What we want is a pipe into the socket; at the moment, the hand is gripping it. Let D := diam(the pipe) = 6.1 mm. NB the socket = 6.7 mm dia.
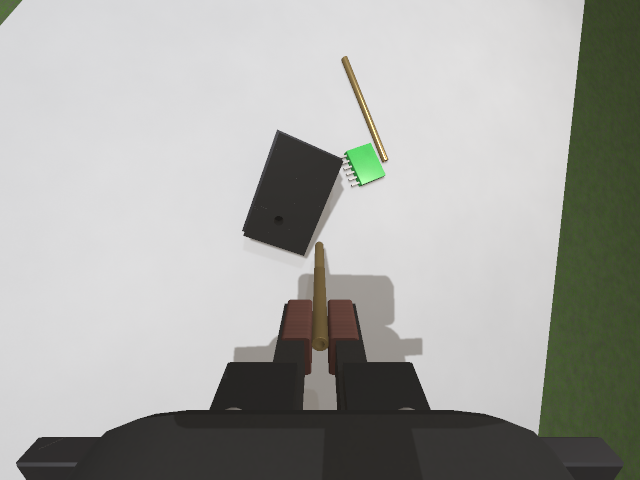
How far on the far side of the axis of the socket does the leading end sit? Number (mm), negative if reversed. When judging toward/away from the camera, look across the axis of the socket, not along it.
25
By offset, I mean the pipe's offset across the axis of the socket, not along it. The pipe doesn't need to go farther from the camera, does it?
No, it doesn't.
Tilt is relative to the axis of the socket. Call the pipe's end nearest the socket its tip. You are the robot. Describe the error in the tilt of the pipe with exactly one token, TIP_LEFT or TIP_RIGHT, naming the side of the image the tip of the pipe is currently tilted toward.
TIP_RIGHT
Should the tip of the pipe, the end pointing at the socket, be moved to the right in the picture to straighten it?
No
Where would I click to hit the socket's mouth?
[278, 220]
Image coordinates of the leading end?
[319, 245]
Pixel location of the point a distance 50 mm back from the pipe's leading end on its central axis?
[319, 278]
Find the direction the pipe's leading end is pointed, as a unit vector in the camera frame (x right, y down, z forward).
[-0.01, -0.33, 0.94]
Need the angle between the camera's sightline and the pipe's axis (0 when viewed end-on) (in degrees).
20 deg
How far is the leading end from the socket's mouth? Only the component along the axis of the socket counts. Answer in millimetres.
Unclear when looking along the axis: about 0 to 14 mm. A look from the side would help.
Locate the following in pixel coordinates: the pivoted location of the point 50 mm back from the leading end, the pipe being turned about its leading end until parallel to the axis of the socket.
[332, 276]
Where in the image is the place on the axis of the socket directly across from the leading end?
[278, 221]
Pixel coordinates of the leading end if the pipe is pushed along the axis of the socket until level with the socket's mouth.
[319, 245]
